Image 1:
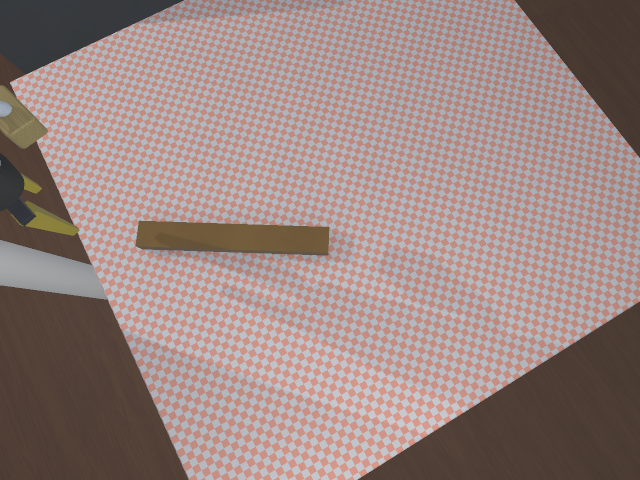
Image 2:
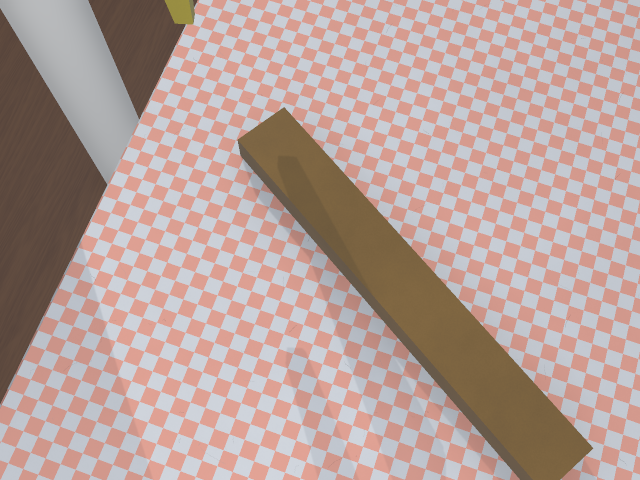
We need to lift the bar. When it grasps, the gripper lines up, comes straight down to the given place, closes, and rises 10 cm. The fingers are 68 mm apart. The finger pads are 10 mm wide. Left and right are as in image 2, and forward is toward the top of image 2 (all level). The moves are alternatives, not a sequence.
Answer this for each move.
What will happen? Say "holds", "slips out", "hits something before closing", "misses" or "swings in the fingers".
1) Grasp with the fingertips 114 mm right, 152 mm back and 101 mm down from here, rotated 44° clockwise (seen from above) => holds
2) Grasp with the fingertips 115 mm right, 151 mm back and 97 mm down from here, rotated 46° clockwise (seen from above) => holds
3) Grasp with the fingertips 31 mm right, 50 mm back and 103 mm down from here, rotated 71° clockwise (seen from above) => slips out
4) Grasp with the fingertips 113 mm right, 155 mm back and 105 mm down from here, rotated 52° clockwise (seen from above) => holds
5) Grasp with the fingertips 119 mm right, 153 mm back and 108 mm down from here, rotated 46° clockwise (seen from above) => holds
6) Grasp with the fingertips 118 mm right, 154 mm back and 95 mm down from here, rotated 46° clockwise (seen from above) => holds
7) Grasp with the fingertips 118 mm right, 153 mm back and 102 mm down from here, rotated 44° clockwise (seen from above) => holds
